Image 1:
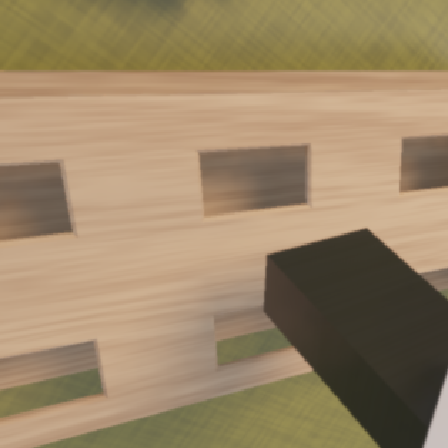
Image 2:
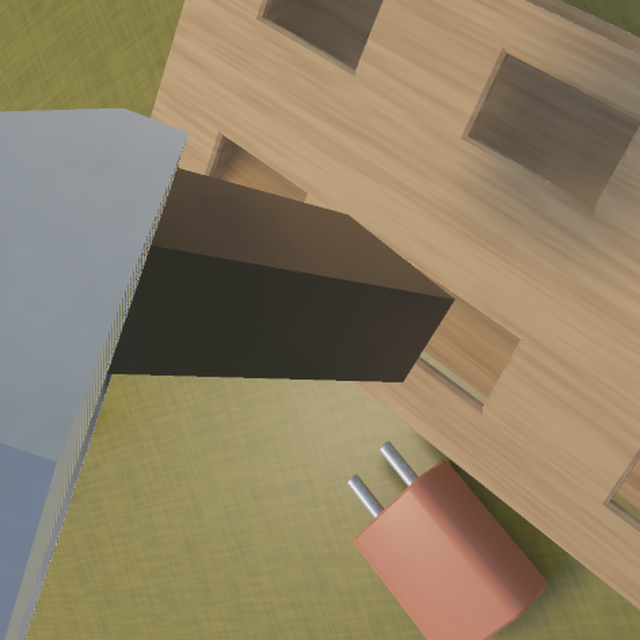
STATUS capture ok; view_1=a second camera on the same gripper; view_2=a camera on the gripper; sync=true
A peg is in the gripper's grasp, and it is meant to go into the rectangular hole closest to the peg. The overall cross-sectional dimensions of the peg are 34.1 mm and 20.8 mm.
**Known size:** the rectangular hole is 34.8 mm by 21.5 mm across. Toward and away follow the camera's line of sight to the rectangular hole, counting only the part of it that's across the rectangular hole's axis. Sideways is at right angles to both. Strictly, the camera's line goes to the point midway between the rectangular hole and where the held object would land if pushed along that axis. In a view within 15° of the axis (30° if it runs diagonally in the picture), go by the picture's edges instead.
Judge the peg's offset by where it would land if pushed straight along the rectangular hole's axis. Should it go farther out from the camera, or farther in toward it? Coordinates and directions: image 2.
Farther out from the camera, 10.0 mm.

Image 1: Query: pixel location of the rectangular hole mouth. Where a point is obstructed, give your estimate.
(258, 181)

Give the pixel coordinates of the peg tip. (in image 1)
(314, 266)

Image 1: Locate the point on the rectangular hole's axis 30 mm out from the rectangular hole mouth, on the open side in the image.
(290, 212)

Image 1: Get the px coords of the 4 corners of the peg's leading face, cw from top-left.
(267, 254), (361, 229), (354, 276), (264, 305)

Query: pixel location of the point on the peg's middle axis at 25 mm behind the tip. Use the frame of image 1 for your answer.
(362, 314)

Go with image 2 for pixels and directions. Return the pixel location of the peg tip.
(377, 295)

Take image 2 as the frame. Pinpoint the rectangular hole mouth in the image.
(443, 334)

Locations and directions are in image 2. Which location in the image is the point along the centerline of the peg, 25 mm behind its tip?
(302, 283)

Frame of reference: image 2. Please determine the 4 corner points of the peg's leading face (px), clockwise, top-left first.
(351, 221), (451, 301), (405, 375), (311, 290)

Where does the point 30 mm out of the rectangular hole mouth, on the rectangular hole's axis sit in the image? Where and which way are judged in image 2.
(379, 364)

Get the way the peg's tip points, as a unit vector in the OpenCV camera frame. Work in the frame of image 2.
[0.63, 0.13, 0.77]

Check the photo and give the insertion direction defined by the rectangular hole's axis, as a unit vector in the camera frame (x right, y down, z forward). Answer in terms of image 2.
[0.59, -0.15, 0.79]

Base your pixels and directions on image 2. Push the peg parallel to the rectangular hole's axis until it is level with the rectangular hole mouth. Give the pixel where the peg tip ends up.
(452, 269)

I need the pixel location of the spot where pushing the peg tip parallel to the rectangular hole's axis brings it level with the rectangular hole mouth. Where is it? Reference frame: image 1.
(276, 225)
